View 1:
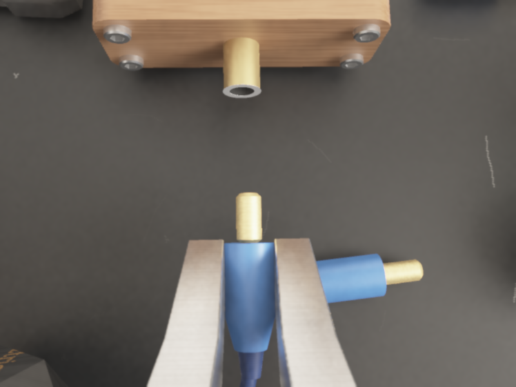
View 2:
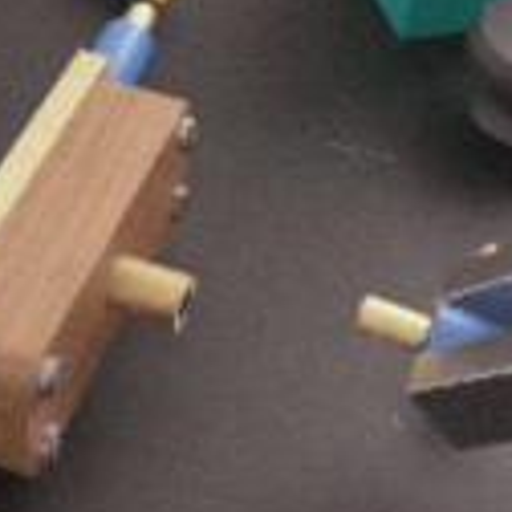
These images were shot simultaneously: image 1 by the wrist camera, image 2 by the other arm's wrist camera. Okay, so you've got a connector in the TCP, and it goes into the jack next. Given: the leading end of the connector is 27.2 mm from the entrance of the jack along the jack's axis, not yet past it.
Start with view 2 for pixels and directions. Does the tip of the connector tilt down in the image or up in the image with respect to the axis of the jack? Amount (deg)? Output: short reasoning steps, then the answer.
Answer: Tip at (358, 312)
10 mm back along its center line: (421, 335)
If it were straight, that would be at (423, 331)
The difference has a component of 4.1 px down in the image
At about 6.64 px/mm, that's 4.1 / 6.64 = 0.6 mm
Its back end leans asin(0.6 / 10) = 3° that way, so its tip points up in the image
Answer: 3° up
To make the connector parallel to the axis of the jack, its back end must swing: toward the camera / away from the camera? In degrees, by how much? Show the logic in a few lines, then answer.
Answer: If it were straight, the connector would be seen about 87° from end-on
It's seen about 90° from end-on
Its back end leans 90 - 87 = 3° away from the camera, so its tip points toward the camera
Answer: 3° toward
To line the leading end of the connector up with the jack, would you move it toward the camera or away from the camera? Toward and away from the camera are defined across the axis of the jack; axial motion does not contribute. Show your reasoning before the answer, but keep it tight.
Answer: View 2: tip at (358, 312), jack at (184, 303)
View 1: tip at (248, 193), jack at (242, 91)
Let g be the gap along the axis, d the offset away from view 2's camera, and s the offset downward in view 2
s ≈ -6.8 mm
In view 2 it looks 25.6 mm out along the axis: 0.98 g + 0.18 d = 25.6
In view 1 it looks 0.9 mm across the axis (right is positive): 0.66 d - 0.75 s = 0.9
Solving: g = 27.3 mm, d = -6.4 mm
Answer: away
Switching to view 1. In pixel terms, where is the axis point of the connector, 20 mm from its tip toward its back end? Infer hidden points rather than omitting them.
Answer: (249, 284)
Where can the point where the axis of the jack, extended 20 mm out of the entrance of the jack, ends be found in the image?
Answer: (243, 170)
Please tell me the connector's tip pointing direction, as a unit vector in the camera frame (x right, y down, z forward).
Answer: [-0.02, -1.00, 0.07]
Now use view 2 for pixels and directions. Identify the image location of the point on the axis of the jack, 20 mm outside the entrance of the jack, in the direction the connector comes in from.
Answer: (303, 340)
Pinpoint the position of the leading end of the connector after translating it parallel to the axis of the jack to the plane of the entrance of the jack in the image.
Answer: (190, 260)
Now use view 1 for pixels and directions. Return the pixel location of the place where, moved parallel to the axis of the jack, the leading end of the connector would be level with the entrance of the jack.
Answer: (245, 77)
